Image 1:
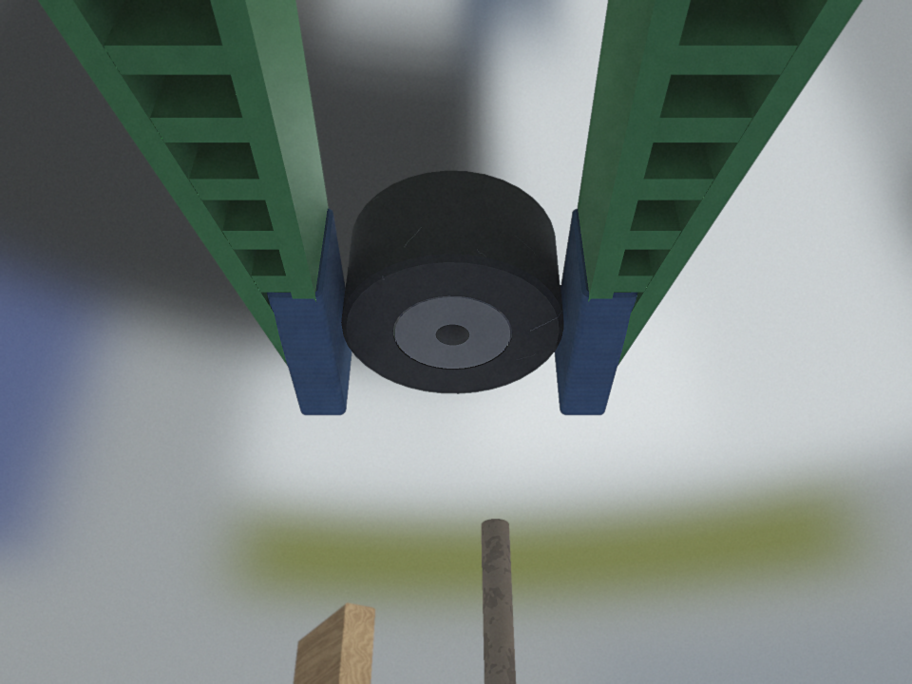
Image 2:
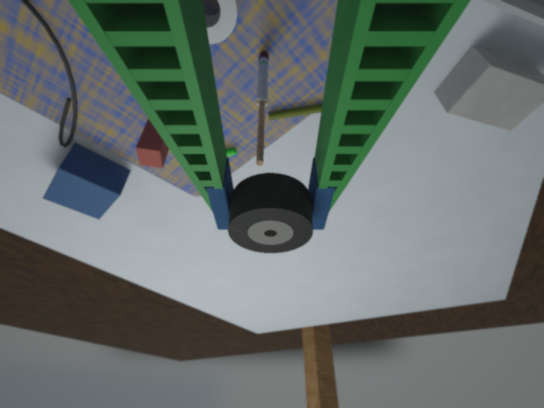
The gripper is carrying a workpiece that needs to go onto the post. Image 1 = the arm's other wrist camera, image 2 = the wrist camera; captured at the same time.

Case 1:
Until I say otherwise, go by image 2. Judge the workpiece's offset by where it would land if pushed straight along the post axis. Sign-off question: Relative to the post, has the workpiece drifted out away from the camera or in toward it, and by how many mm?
In toward the camera, 6.5 mm
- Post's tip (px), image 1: (495, 524)
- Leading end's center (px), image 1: (452, 335)
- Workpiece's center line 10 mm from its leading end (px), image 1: (453, 286)
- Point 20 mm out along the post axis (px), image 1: (491, 403)
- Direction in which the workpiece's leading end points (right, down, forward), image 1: [-0.01, 0.79, -0.61]
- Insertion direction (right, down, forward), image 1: [0.00, 0.79, -0.61]
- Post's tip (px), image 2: (259, 163)
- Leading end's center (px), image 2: (270, 198)
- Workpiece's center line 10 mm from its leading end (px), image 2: (270, 216)
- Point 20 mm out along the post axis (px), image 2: (258, 192)
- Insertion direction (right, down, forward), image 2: [0.00, -0.79, 0.61]
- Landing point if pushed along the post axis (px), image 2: (271, 154)
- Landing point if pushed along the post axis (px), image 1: (452, 504)
